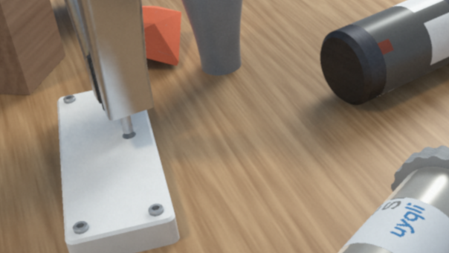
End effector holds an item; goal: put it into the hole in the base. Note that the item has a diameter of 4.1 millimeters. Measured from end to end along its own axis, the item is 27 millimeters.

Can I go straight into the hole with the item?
Yes. It's lined up and straight, so slide it straight in.

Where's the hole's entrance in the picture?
(129, 135)

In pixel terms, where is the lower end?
(128, 132)

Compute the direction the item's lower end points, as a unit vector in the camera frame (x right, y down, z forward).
[0.11, 0.80, 0.59]

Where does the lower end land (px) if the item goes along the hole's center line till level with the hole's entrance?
(129, 135)

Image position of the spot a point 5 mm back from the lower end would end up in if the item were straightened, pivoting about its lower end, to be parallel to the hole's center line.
(125, 121)

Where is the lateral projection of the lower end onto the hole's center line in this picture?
(128, 132)
